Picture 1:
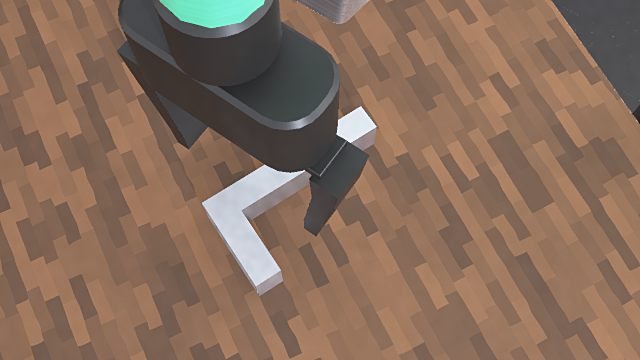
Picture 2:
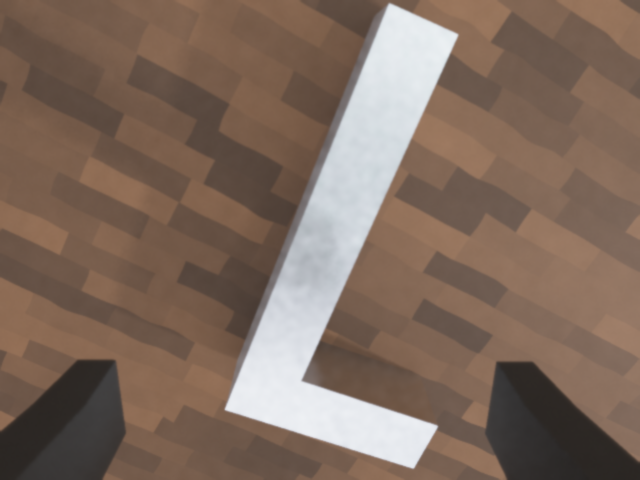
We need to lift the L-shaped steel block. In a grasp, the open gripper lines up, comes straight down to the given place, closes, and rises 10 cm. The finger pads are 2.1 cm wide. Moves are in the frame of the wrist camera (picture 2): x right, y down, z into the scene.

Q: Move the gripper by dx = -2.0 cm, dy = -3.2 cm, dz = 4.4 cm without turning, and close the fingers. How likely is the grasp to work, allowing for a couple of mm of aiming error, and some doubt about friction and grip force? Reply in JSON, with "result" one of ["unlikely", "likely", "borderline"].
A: {"result": "likely"}

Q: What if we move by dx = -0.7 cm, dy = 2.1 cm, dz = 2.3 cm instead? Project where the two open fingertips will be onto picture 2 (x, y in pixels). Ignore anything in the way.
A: (127, 445) and (437, 445)

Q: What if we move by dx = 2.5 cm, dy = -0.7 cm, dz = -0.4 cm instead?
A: (221, 372) and (601, 374)

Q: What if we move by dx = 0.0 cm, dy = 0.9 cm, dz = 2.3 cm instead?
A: (154, 401) and (462, 402)
